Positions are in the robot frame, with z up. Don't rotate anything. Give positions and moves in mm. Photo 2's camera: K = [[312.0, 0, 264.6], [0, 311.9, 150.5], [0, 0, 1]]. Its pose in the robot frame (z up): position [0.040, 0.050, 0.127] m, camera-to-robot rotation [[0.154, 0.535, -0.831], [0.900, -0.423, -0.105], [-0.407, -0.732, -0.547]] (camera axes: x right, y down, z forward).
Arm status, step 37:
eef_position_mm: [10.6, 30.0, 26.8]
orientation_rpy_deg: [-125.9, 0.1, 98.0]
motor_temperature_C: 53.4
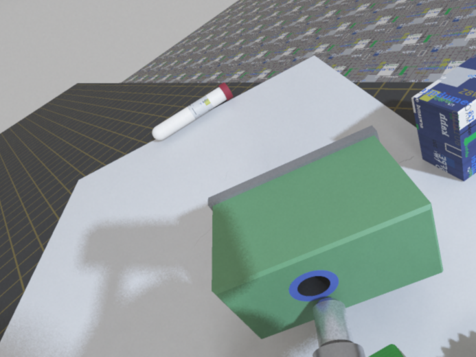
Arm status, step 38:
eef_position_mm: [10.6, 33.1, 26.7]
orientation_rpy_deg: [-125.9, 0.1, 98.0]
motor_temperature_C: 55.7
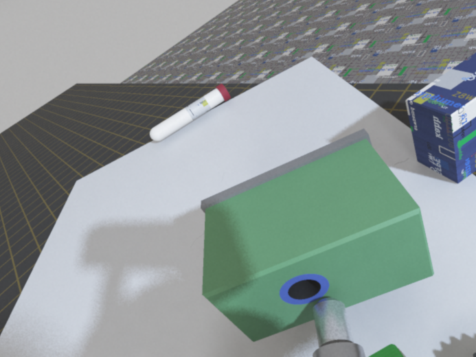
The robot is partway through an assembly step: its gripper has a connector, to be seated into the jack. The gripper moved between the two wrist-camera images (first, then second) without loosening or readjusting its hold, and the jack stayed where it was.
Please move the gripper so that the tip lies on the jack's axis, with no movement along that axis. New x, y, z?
[10.5, 28.9, 35.7]
